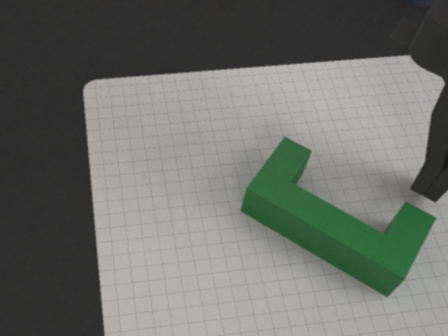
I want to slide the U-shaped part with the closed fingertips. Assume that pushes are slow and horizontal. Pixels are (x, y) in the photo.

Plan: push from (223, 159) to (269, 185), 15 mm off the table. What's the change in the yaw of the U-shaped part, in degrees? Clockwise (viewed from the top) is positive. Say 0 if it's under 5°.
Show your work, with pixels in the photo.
In the photo, it goes mostly right.
The center of mass is at (330, 220).
The push's line passes through the center of mass.
Pushing right, through the center of mass, slides it with almost no turn.
Answer: 0
